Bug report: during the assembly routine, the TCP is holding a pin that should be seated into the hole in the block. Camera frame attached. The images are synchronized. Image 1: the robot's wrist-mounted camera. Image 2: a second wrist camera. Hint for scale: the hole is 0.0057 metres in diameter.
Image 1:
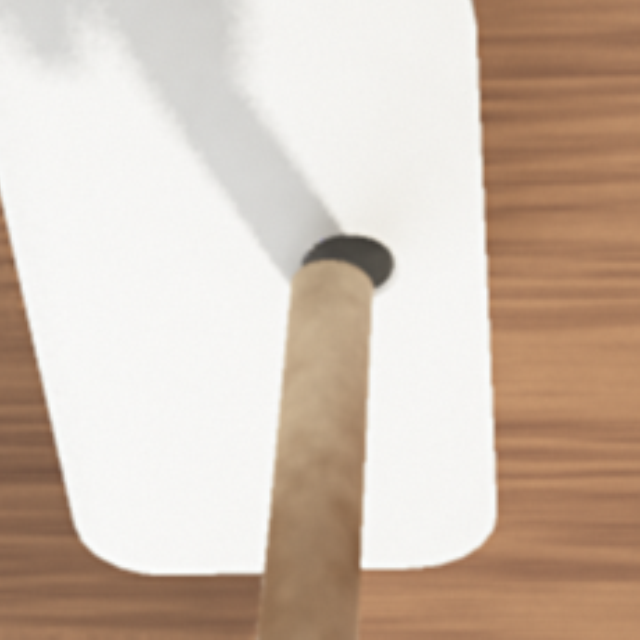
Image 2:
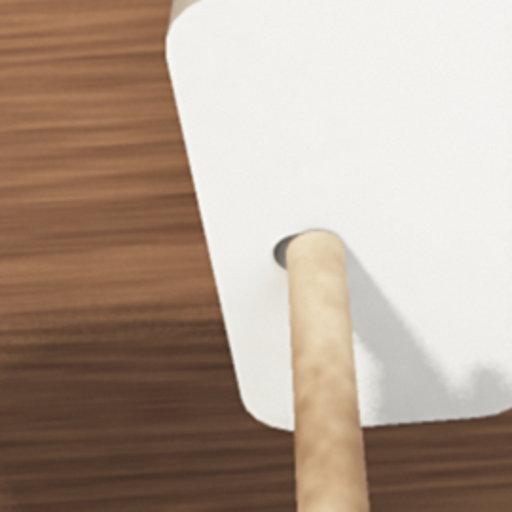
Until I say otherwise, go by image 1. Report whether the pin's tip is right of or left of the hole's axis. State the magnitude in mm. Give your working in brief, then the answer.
Tip at (331, 285), hole at (350, 268)
Gap along the axis ≈ 0.3 mm
Pushed straight in, it lands at (331, 282)
Its miss has a component of 18.9 px left
Scale that way ≈ 15.73 px/mm
Offset = 18.9 / 15.73 = 1.2 mm
=> left, 1.2 mm
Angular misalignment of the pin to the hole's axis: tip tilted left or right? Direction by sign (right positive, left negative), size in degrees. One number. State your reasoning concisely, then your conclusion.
Tip at (331, 285)
20 mm back along its center line: (311, 588)
If it were straight, that would be at (335, 591)
The difference has a component of 23.7 px left
At about 18.51 px/mm, that's 23.7 / 18.51 = 1.3 mm
Its rear end leans asin(1.3 / 20) = 4° that way, so its tip points right
=> 4
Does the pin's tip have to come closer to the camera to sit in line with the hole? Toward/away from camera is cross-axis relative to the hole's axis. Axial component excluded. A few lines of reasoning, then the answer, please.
Image 1: tip at (331, 285), hole at (350, 268)
Image 2: tip at (315, 248), hole at (303, 256)
Let g be the gap along the axis, d the offset away from image 1's camera, and s the offset to the right in image 1
s ≈ -1.2 mm
In image 1 it looks 1.1 mm out along the axis: 0.77 g + 0.64 d = 1.1
In image 2 it looks -0.6 mm out along the axis: 0.77 g - 0.64 d + 0.04 s = -0.6
Solving: g = 0.4 mm, d = 1.3 mm
=> yes
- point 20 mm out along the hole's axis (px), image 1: (356, 571)
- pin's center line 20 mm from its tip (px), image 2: (329, 458)
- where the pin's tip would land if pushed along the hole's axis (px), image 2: (315, 246)
